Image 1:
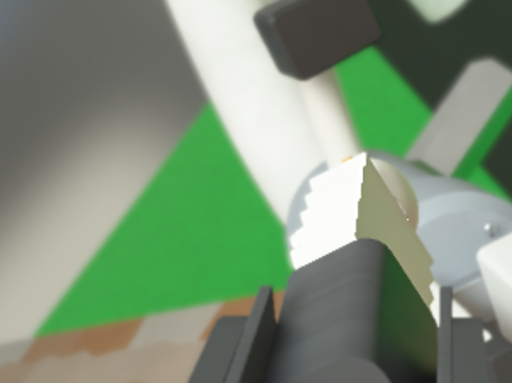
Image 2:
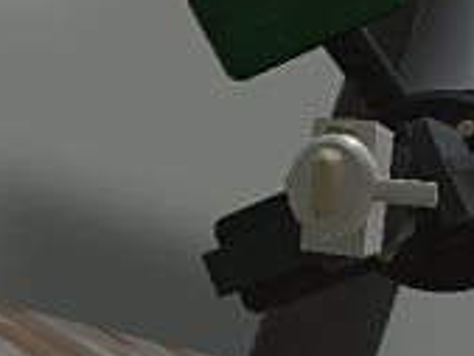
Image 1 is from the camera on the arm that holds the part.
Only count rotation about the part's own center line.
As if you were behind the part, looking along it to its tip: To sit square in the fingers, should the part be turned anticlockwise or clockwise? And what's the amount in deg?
clockwise, 29 deg
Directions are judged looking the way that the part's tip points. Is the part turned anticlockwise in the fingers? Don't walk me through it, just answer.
yes
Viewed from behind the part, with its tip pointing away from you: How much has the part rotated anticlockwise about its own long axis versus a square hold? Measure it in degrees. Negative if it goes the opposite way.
+29
